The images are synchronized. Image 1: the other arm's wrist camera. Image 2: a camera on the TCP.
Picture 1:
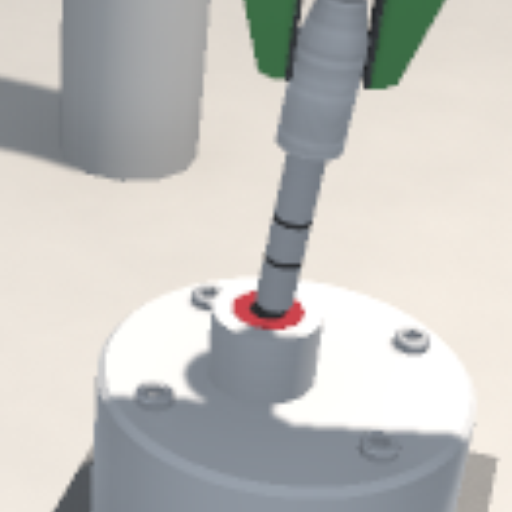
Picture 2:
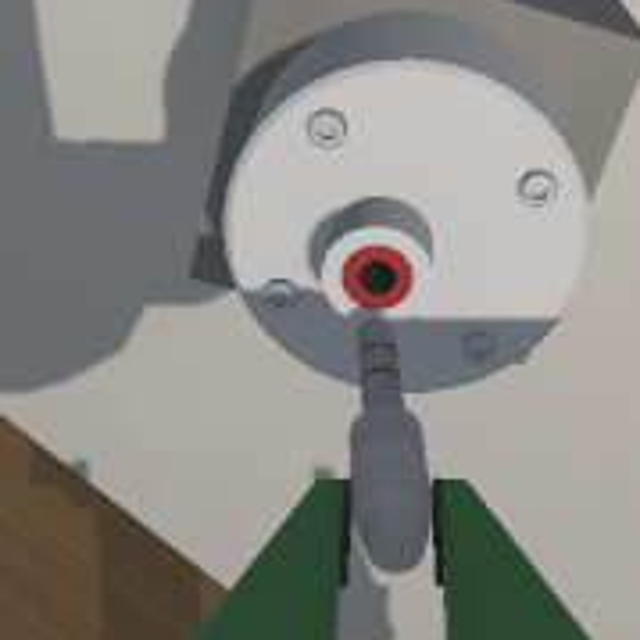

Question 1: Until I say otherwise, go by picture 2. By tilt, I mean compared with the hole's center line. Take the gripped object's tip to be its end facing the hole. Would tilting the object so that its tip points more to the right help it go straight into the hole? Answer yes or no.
yes
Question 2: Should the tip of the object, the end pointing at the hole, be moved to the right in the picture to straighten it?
Yes
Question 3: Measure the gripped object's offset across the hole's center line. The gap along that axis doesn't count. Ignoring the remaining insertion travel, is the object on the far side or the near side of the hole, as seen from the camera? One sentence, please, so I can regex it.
It is on the far side.
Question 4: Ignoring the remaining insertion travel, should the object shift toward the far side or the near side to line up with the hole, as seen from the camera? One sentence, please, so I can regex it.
It should shift toward the near side.
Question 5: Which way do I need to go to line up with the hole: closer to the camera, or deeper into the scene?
Closer to the camera.
